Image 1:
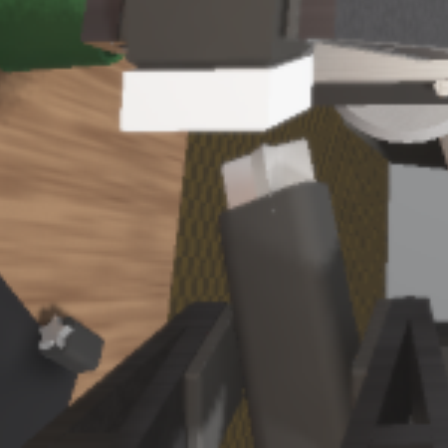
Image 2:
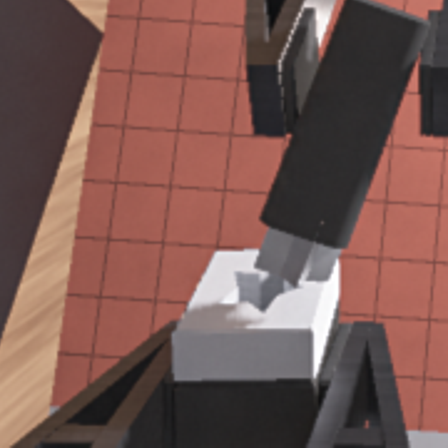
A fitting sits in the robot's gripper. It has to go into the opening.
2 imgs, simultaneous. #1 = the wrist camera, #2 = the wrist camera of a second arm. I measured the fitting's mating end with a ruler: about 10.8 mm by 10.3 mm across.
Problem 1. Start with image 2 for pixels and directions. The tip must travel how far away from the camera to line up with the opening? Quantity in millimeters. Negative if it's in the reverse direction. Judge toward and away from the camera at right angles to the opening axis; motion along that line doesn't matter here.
5.0
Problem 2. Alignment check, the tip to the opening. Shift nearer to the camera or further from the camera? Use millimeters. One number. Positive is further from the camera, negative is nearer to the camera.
5.0
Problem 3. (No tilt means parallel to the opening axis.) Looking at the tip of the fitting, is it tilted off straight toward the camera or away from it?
Toward
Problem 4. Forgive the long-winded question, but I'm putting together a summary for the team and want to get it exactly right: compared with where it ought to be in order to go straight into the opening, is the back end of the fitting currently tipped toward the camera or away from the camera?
Away
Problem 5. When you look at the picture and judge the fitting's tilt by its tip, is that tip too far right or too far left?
The tip is too far left.
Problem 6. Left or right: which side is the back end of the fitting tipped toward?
Right
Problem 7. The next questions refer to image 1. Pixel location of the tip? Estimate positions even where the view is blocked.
x=265, y=154
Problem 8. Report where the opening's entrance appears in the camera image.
x=221, y=119
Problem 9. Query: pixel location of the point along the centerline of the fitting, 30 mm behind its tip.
x=310, y=403
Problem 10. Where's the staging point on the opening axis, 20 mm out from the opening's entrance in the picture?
x=210, y=283
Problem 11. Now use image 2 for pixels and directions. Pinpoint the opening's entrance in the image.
x=261, y=286
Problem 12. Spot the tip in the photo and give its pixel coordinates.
x=289, y=270
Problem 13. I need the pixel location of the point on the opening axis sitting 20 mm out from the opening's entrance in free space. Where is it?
x=257, y=154
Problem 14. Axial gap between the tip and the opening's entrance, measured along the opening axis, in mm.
5.1 mm
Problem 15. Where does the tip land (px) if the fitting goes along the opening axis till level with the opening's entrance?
x=290, y=304
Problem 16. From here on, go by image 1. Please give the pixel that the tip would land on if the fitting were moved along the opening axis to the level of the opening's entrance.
x=267, y=114
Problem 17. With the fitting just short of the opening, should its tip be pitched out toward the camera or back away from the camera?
Out toward the camera
